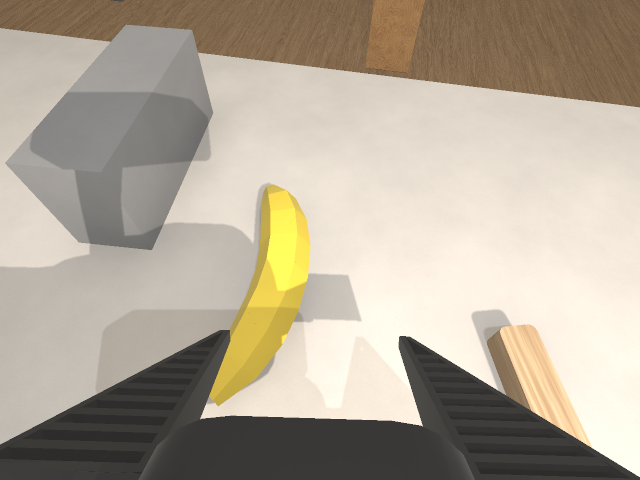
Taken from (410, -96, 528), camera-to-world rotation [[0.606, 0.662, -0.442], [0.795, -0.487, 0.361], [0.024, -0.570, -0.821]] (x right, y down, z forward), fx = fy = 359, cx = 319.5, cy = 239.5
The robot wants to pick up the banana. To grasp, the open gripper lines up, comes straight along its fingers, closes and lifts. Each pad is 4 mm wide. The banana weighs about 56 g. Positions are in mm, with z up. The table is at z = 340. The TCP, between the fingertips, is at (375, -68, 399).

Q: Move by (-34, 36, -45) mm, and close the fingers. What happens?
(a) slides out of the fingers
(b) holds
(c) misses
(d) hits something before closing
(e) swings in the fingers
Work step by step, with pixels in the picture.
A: Open fingertips: (271, 277) and (384, 281)
Their height above the table: 14 mm
Way in: a finger hits the banana at (266, 295).
Answer: d

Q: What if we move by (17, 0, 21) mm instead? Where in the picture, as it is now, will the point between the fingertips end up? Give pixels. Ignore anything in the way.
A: (349, 358)
